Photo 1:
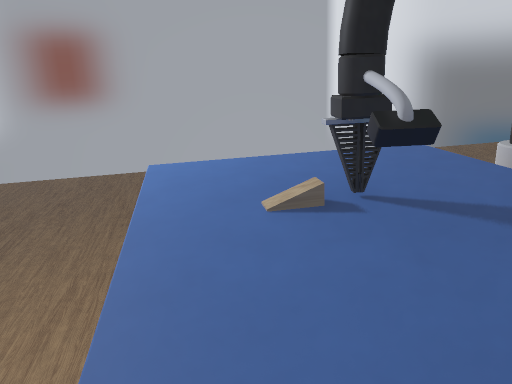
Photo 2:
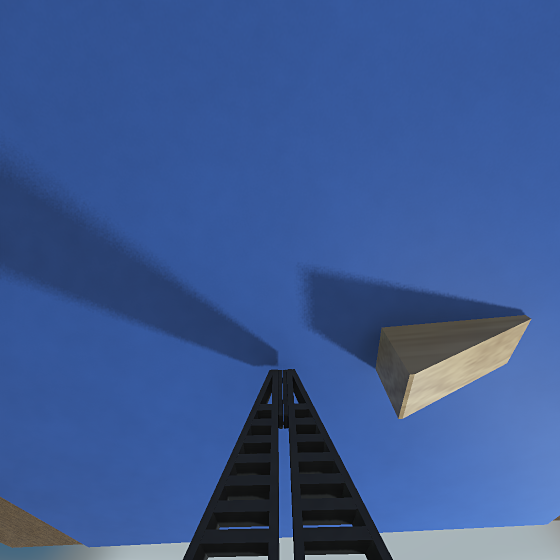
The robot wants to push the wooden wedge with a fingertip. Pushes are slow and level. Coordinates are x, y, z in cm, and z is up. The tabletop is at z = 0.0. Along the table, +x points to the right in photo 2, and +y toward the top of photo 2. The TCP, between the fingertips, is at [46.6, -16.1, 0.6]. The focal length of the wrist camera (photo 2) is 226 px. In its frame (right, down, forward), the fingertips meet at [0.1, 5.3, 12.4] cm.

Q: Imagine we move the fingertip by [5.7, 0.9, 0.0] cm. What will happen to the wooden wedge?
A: It slides along with almost no turn.

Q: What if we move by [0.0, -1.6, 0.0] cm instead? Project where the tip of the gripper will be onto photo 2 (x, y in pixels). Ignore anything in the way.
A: [282, 395]

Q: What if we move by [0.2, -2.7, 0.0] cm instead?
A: [285, 405]

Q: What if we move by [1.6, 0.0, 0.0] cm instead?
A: [311, 376]
